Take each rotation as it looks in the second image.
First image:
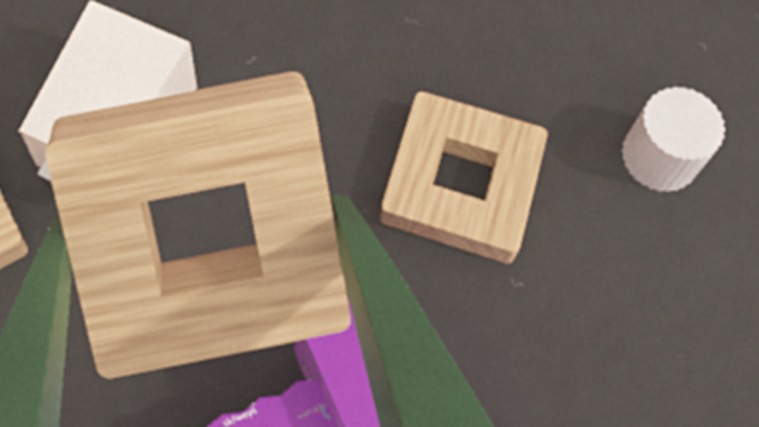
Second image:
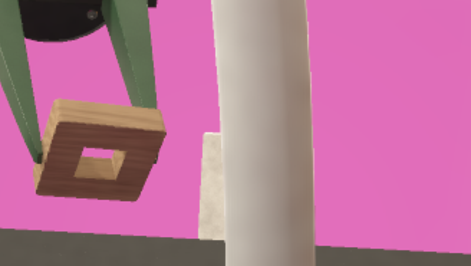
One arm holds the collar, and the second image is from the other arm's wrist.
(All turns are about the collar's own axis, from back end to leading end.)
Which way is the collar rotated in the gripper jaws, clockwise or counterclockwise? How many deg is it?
clockwise, 7 deg

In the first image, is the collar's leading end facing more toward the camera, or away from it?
away

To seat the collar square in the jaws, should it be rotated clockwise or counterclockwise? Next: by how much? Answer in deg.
counterclockwise, 7 deg
